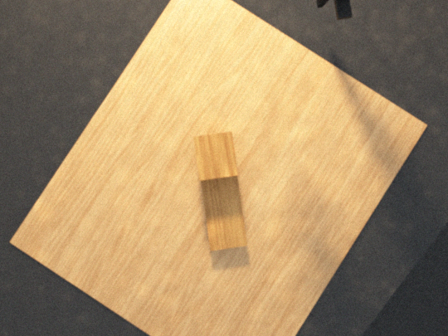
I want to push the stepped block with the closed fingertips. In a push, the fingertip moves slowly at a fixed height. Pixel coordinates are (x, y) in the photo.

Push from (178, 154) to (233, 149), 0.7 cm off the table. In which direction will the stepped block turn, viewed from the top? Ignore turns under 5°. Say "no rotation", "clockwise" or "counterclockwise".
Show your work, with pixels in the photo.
In the photo, it goes mostly right.
The center of mass is at (218, 176).
The push's line passes above the center of mass.
Pushing right, above the center of mass, turns it clockwise.
Answer: clockwise
